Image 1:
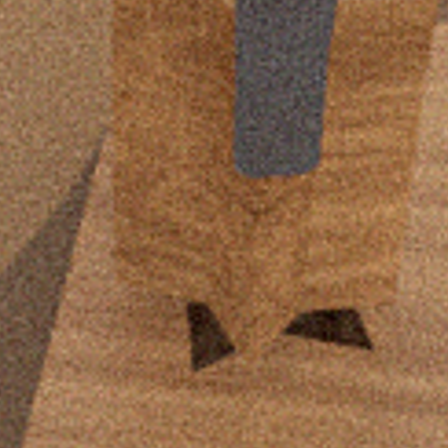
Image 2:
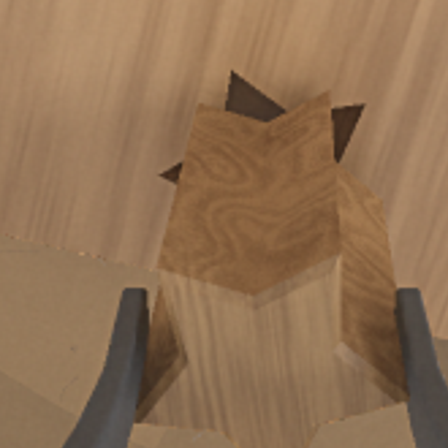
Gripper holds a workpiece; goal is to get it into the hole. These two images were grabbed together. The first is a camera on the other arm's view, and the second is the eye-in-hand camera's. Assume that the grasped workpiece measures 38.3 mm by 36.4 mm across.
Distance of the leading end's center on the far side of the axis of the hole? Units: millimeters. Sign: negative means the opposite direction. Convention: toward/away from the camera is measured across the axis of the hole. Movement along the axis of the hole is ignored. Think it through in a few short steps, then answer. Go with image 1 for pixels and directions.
Image 1: leading end at x=257, y=268, hole at x=261, y=271
Image 2: leading end at x=274, y=175, hole at x=273, y=170
Let g be the gap along the axis, d the offset away from image 1's camera, and s the offset to the right in image 1
s ≈ -0.5 mm
In image 1 it looks 0.4 mm out along the axis: 0.7 g + 0.72 d = 0.4
In image 2 it looks 0.1 mm across the axis (right is positive): -0.99 d + 0.17 s = 0.1
Solving: g = 0.8 mm, d = -0.2 mm
=> -0.2
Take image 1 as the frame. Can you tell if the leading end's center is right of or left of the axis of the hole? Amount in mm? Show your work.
Leading end at x=257, y=268, hole at x=261, y=271
Gap along the axis ≈ 0.8 mm
Pushed straight in, it lands at x=257, y=272
Its miss has a component of 3.9 px left
Scale that way ≈ 7.15 px/mm
Offset = 3.9 / 7.15 = 0.5 mm
=> 0.5 mm left
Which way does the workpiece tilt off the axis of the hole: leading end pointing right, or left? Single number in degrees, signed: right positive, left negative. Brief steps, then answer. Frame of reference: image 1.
Leading end at x=257, y=268
10 mm back along its center line: x=260, y=215
If it were straight, that would be at x=259, y=217
The difference has a component of 1.1 px right
At about 7.38 px/mm, that's 1.1 / 7.38 = 0.1 mm
Its rear end leans asin(0.1 / 10) = 1° that way, so its leading end points left
=> -1
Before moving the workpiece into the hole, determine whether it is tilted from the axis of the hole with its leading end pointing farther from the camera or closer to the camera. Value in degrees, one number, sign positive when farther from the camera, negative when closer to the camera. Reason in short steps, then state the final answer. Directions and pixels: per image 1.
If it were straight, the workpiece would be seen about 44° from end-on
It's seen about 46° from end-on
Its rear end leans 46 - 44 = 2° farther from the camera, so its leading end points closer to the camera
=> -2
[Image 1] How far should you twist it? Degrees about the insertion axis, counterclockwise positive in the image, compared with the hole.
-22
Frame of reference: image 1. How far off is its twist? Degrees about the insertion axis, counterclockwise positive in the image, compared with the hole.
+22
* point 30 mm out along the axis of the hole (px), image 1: x=268, y=107
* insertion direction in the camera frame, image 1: [-0.05, 0.61, 0.79]
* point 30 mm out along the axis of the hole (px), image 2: x=274, y=268
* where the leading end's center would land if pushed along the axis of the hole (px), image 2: x=274, y=173
